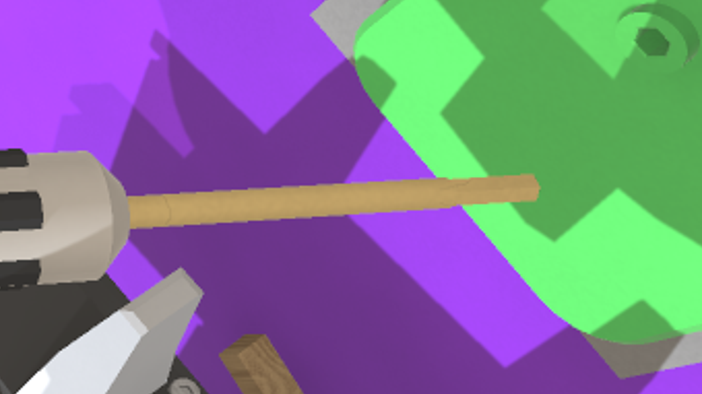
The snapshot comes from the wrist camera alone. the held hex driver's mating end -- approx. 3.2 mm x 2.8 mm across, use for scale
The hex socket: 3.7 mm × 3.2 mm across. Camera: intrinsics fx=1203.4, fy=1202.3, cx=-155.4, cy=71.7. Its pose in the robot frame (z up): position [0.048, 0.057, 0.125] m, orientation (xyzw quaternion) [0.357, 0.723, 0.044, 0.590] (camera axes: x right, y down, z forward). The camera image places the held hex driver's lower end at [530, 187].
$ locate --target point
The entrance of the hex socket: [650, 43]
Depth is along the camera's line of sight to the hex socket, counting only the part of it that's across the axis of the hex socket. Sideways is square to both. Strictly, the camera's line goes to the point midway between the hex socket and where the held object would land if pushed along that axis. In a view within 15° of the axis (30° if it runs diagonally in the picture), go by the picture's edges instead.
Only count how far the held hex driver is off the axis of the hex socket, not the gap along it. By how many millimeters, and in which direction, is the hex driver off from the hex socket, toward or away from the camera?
12 mm away from the camera
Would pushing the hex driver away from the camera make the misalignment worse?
Yes
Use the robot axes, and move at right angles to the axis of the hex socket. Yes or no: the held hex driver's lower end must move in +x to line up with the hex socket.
no
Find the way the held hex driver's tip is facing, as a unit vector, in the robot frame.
[0.07, 0.47, -0.88]
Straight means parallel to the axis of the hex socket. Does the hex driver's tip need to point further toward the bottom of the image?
No
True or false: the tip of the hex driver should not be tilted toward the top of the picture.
False
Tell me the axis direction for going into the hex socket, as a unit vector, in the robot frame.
[0.00, 0.00, -1.00]
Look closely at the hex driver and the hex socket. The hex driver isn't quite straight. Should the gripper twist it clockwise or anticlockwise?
clockwise
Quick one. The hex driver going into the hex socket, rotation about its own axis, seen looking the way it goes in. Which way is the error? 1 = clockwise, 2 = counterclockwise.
2
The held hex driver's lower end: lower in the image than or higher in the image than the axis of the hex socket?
lower
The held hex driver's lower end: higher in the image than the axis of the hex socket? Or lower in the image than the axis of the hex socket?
lower
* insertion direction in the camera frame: [0.82, -0.49, 0.30]
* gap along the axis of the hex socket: 14 mm
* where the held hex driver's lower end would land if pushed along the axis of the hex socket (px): [613, 122]
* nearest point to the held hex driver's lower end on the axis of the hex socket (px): [563, 110]
